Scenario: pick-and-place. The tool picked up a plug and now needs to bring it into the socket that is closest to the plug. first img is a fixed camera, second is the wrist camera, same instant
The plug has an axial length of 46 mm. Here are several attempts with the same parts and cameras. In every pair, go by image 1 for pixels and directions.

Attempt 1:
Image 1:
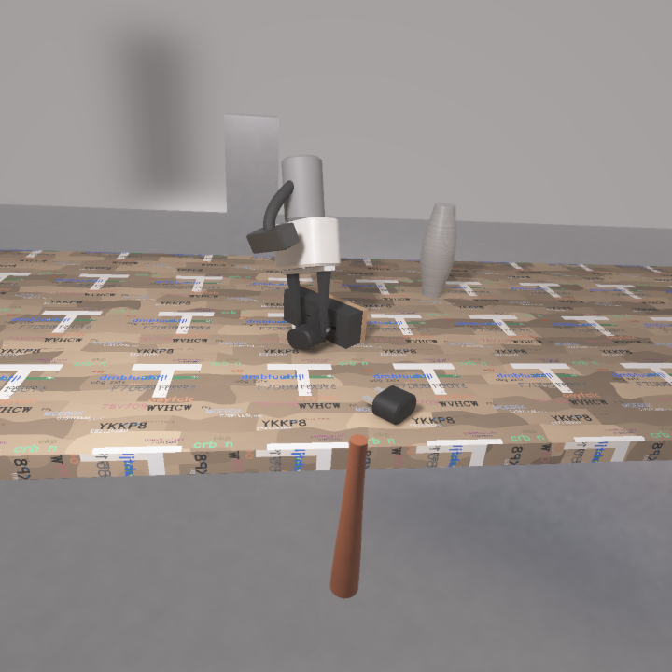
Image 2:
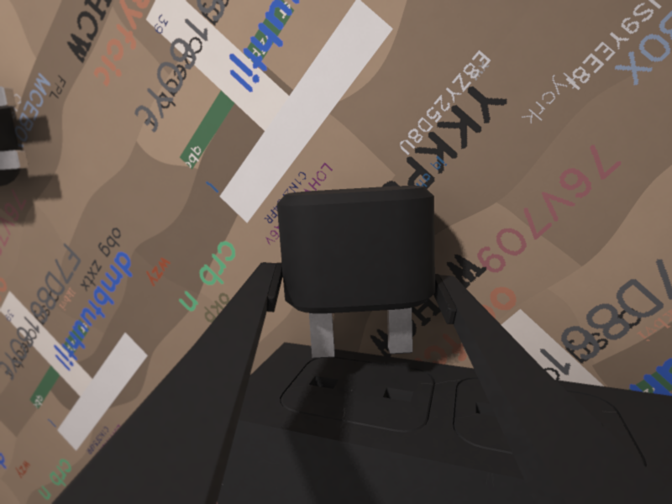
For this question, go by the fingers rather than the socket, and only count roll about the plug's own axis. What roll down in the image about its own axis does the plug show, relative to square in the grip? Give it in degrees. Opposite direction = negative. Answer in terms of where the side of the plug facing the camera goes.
1
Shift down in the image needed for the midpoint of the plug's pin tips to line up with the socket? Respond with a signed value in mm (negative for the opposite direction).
-2
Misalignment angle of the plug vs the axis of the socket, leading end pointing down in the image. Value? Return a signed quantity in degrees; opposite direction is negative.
-2
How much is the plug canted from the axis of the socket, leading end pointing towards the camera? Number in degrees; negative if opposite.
-2
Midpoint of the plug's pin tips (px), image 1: [322, 328]
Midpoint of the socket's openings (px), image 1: [327, 325]
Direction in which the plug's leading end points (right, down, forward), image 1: [0.63, -0.31, 0.71]

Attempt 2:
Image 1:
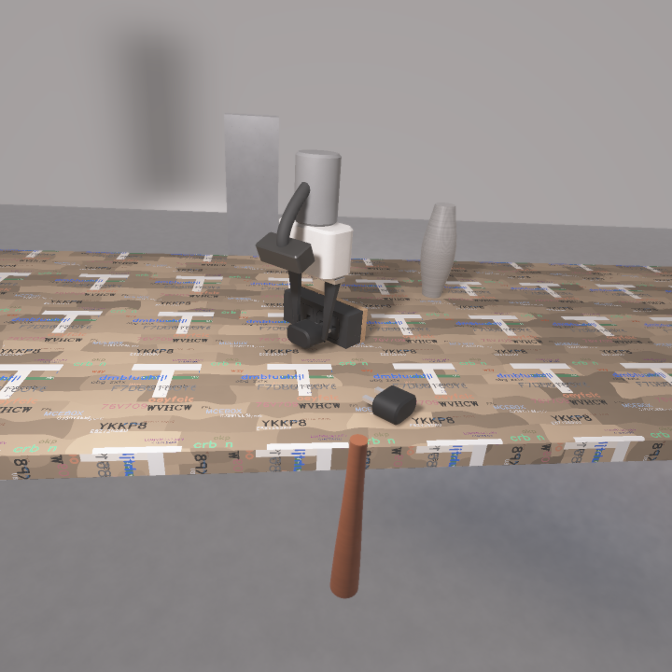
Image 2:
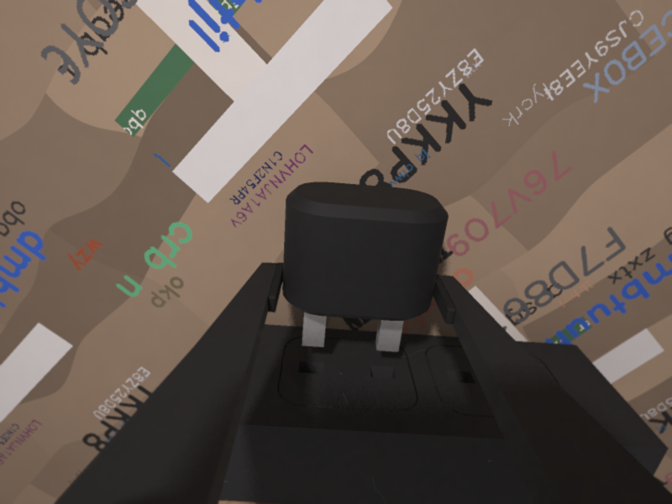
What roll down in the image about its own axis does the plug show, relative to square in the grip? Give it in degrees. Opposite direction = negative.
0
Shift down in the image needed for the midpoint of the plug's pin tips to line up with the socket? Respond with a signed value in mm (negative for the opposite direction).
0
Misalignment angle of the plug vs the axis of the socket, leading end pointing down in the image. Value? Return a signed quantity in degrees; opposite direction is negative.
0
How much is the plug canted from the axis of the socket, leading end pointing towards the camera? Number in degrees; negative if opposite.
0
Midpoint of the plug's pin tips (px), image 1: [322, 327]
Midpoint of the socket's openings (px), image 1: [327, 325]
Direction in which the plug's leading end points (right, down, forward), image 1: [0.67, -0.28, 0.69]

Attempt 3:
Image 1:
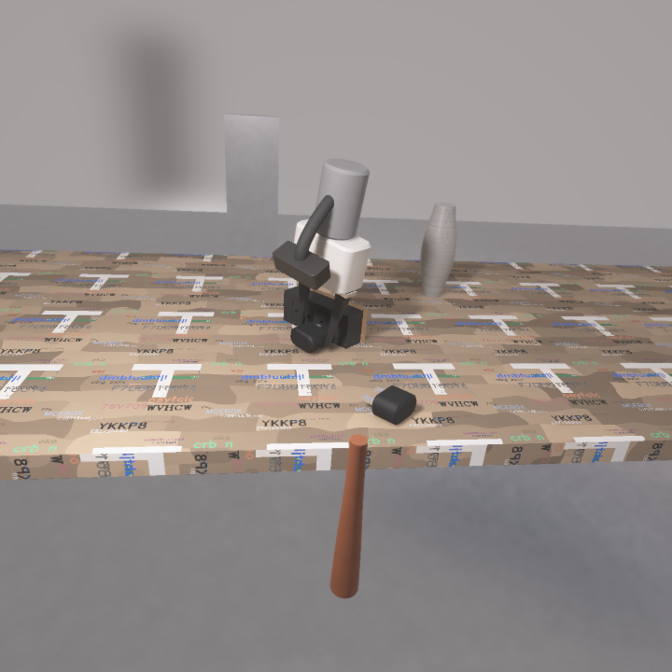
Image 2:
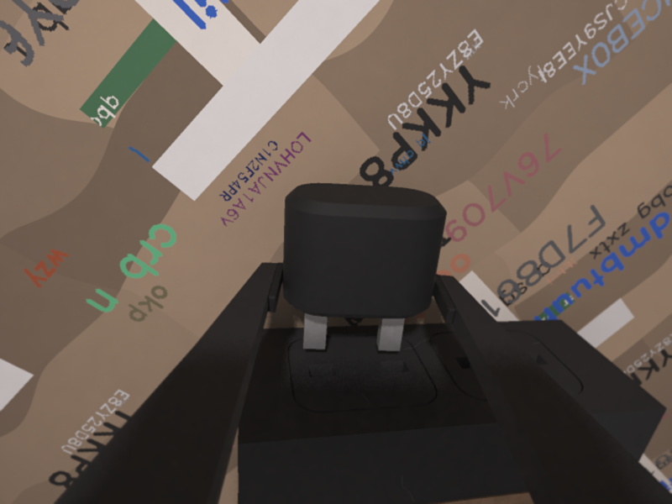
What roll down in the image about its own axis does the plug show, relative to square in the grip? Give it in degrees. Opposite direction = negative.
-3
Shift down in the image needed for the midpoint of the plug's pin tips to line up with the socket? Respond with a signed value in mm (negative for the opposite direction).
-5
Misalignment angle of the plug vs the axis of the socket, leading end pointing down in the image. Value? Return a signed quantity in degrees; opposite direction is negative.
-2
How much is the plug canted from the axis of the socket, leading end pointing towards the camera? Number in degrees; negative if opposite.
1
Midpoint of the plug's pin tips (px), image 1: [326, 329]
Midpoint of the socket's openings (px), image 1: [327, 325]
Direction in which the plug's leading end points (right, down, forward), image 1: [0.66, -0.32, 0.68]
